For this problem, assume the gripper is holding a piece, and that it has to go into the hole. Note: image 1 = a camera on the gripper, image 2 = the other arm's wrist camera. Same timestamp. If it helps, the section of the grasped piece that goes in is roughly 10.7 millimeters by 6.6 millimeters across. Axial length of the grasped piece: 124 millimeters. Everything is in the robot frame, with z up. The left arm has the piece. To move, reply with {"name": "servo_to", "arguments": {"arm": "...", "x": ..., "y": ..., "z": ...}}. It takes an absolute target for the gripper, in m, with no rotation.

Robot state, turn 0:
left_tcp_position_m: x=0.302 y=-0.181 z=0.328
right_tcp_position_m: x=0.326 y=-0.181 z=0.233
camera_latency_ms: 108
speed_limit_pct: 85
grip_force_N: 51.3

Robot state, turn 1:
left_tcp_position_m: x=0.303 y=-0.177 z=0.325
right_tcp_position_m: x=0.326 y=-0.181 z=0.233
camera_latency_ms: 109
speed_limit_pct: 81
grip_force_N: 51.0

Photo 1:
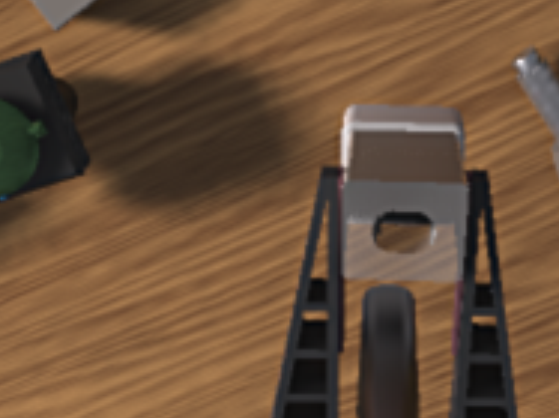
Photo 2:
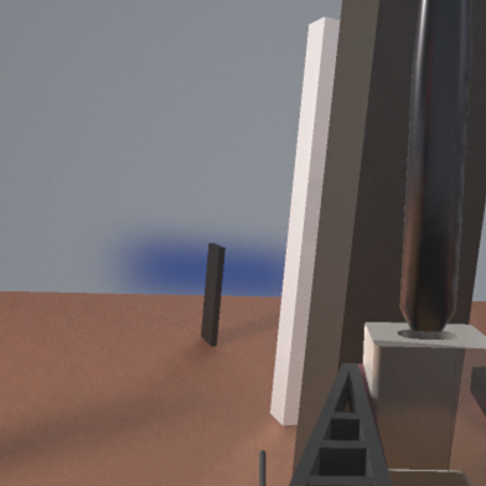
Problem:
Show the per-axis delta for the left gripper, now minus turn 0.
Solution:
x=0.001 y=0.004 z=-0.003
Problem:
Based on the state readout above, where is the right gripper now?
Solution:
x=0.326 y=-0.181 z=0.233
